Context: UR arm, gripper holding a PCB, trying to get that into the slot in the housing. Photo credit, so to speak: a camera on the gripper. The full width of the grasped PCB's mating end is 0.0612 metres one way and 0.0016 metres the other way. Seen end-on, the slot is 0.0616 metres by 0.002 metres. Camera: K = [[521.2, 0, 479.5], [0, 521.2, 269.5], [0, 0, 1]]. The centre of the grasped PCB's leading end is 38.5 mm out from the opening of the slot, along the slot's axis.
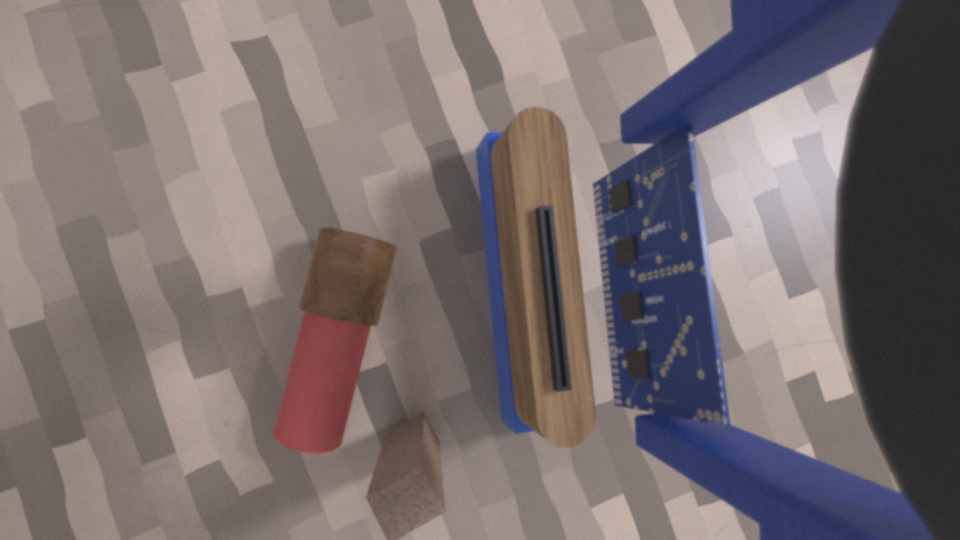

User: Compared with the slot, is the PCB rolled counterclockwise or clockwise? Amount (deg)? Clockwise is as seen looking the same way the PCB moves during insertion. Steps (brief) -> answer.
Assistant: Across its leading end, its midline runs from x=595, y=187 to x=616, y=401
Matched to the slot, that would run from x=590, y=187 to x=621, y=400
So it's rolled about 3° clockwise
Answer: clockwise, 3 degrees

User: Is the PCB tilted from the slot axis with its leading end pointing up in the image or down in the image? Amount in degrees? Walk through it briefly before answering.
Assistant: Leading end at x=605, y=291
30 mm back along its center line: x=673, y=276
If it were straight, that would be at x=664, y=287
The difference has a component of 10.9 px up in the image
At about 4.55 px/mm, that's 10.9 / 4.55 = 2.4 mm
Its back end leans asin(2.4 / 30) = 5° that way, so its leading end points down in the image
Answer: down, 5 degrees

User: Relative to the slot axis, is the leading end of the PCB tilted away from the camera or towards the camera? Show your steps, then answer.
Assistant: If it were straight, the PCB would be seen about 25° from end-on
It's seen about 30° from end-on
Its back end leans 30 - 25 = 5° away from the camera, so its leading end points towards the camera
Answer: towards

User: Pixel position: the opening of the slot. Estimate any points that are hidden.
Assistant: x=555, y=297

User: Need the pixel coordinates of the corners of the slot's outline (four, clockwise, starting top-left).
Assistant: x=544, y=211, x=549, y=211, x=567, y=384, x=561, y=385

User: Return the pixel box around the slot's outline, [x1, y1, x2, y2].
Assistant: [544, 211, 567, 385]

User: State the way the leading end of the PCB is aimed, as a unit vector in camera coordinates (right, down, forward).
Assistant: [-0.27, 0.15, 0.95]

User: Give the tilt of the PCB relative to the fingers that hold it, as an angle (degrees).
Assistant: 9 degrees

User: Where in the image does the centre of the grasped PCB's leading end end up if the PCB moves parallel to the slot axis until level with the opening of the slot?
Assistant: x=557, y=294
